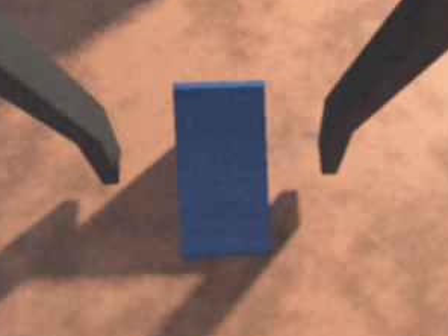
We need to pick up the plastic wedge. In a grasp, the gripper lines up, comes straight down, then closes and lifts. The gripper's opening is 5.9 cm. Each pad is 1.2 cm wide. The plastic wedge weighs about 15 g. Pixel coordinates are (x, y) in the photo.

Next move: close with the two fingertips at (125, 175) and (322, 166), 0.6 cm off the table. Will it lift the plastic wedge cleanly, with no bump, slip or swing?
Yes
